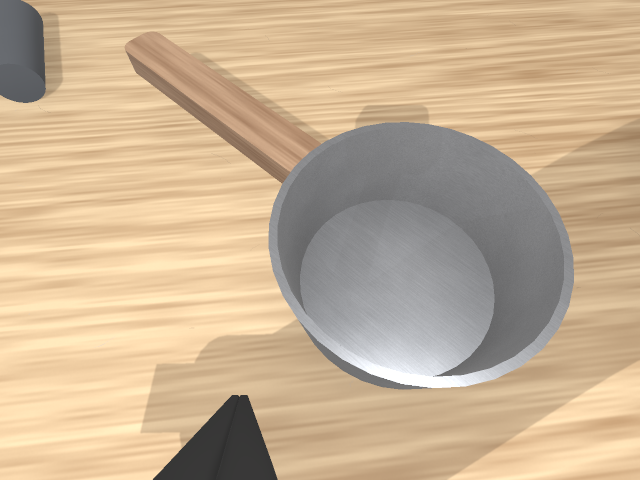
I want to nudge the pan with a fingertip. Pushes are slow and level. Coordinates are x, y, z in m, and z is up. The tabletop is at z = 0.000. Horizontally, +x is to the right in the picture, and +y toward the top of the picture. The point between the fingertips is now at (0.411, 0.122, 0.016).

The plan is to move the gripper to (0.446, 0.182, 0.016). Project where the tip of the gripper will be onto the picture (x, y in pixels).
(327, 271)

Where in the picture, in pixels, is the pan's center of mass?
(383, 250)

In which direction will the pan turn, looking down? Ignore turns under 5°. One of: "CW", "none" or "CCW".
CW

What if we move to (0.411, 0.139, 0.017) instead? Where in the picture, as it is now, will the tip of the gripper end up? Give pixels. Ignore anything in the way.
(244, 363)
